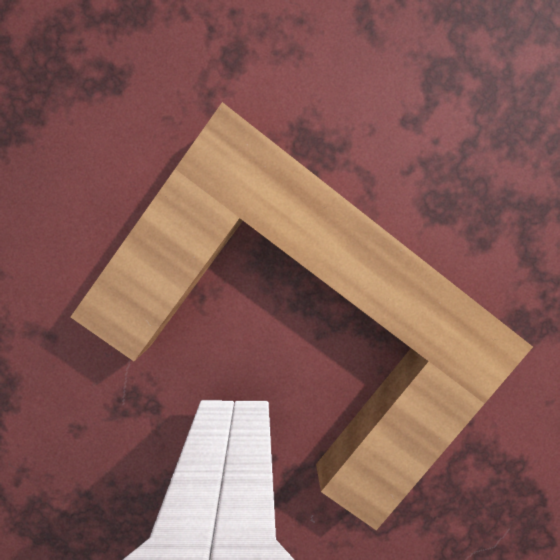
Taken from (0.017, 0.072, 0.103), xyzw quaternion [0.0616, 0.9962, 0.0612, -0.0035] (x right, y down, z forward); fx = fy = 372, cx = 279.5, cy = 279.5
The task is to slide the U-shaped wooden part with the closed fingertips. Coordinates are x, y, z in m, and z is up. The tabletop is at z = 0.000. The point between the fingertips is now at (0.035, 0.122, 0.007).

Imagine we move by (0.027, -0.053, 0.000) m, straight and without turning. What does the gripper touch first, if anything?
The U-shaped wooden part
